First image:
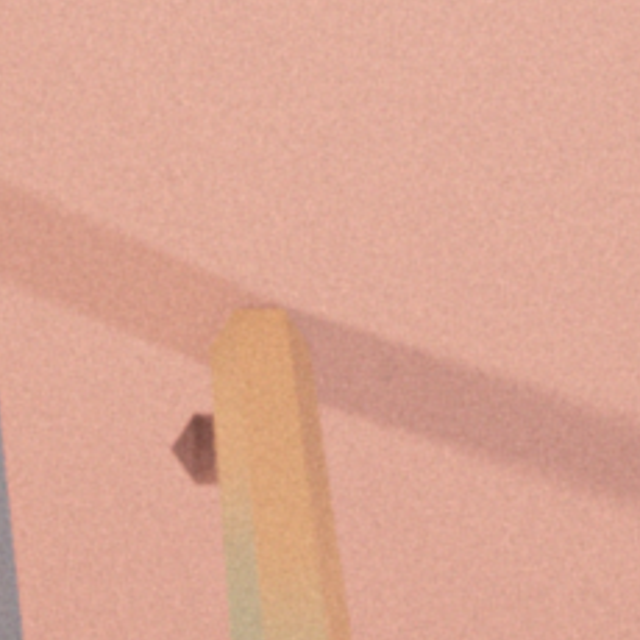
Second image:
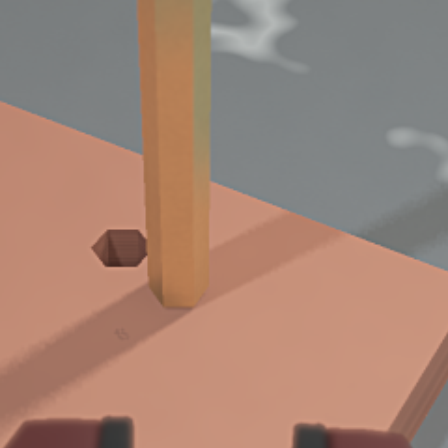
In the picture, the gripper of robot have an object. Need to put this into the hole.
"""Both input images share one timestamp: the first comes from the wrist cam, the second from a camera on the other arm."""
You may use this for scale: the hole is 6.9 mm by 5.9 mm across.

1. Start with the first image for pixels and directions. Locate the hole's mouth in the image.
(220, 450)
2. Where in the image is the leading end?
(258, 344)
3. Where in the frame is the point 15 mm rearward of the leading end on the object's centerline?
(272, 471)
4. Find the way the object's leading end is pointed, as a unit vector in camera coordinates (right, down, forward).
[-0.07, -0.62, 0.78]
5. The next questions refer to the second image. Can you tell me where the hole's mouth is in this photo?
(122, 247)
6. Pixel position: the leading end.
(178, 288)
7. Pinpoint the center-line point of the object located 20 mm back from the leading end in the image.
(176, 161)
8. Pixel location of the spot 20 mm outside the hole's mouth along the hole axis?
(117, 104)
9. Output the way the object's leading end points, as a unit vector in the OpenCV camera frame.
[0.01, 0.65, 0.76]
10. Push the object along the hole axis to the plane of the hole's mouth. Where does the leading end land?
(178, 291)
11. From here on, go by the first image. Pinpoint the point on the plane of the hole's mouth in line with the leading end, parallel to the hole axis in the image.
(259, 340)
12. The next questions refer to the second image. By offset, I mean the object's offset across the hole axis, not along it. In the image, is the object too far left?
No
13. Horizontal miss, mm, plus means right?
6.0 mm
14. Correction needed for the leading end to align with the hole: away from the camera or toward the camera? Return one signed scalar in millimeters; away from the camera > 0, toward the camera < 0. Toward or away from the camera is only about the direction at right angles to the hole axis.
+6.8
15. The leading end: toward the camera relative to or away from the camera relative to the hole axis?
Toward
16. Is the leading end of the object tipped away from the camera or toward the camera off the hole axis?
Away
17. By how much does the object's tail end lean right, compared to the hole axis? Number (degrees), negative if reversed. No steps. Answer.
-1
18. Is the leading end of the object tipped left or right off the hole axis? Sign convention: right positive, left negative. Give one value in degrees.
+1
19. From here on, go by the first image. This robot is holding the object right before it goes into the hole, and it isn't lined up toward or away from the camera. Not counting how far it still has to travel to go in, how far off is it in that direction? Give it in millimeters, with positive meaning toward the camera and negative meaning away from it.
+9.0 mm
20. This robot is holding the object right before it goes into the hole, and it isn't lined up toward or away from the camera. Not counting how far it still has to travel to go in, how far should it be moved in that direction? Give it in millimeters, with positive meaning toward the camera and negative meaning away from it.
-9.0 mm
